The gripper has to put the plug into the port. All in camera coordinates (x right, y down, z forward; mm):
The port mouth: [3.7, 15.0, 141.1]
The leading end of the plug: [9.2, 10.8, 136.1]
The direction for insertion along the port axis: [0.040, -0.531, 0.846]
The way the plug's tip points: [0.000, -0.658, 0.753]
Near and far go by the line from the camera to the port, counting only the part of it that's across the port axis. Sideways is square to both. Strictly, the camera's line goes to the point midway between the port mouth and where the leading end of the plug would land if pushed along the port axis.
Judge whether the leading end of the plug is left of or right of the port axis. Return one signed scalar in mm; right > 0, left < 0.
5.7
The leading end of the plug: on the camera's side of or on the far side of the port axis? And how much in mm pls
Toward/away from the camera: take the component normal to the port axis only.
6.1 mm to the camera's side
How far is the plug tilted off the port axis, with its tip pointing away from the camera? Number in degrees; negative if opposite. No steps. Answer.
-9
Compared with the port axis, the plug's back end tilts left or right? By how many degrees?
2 degrees right
